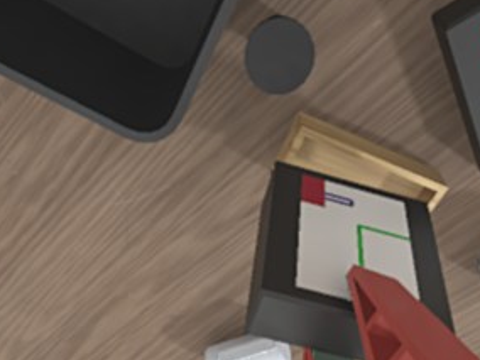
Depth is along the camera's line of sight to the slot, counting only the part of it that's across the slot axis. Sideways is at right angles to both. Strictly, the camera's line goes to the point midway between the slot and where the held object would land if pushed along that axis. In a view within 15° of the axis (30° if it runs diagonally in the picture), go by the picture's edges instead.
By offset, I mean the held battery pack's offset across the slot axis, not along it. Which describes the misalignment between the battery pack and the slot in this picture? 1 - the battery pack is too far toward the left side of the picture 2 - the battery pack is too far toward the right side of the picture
1
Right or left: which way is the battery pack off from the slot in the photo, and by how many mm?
Left, 6 mm
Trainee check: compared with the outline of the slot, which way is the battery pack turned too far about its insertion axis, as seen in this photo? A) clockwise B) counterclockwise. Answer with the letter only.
B
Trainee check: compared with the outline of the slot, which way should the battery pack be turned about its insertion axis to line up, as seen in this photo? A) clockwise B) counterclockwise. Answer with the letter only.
A
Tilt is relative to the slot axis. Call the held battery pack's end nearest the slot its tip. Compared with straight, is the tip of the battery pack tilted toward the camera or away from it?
The tip is tilted 4° toward the camera.
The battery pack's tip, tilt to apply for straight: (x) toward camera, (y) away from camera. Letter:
y
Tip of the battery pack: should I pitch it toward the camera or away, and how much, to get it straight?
Away, 4°
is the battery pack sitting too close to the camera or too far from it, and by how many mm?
too close to the camera, 4 mm
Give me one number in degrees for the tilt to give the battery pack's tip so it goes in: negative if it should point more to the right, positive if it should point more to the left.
+7°
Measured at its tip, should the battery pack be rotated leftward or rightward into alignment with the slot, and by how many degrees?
Leftward, 7°
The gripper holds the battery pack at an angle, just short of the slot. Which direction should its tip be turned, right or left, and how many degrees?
Left, 7 degrees
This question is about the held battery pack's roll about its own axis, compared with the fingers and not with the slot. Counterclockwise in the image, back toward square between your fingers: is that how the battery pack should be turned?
No
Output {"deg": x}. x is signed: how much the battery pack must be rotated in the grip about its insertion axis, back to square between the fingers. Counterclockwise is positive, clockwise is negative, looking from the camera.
{"deg": -7}
